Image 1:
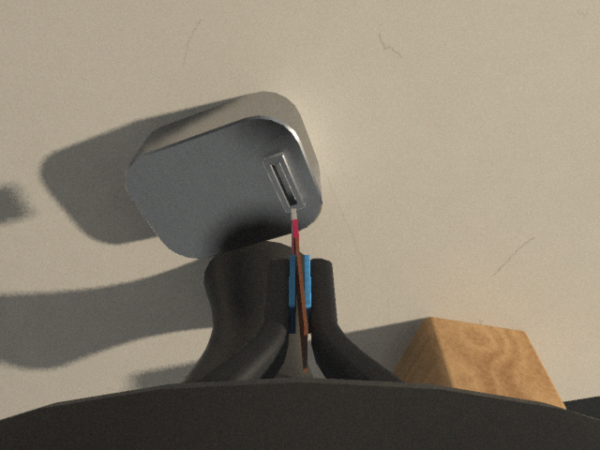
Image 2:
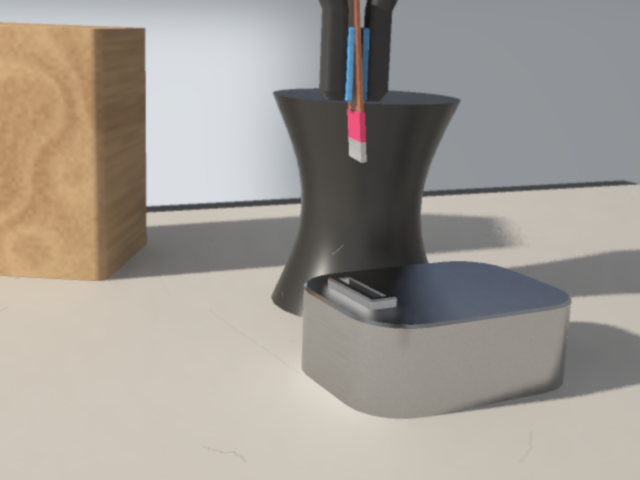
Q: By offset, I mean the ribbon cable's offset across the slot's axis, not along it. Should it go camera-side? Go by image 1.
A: No.
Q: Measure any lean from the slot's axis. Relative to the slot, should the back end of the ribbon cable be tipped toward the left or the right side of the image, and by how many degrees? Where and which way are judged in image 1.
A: Toward the left side, 4 degrees
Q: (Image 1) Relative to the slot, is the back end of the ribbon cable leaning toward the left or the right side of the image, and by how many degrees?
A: Toward the right side, 4 degrees
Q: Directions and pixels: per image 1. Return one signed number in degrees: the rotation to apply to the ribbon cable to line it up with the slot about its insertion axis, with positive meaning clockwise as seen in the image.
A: -20
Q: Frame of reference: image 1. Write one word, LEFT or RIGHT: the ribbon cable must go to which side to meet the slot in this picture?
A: LEFT
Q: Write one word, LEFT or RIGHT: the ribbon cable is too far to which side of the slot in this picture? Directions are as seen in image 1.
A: RIGHT
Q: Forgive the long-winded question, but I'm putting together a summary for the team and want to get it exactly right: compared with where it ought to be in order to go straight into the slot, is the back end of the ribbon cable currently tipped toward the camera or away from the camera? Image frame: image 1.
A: Away
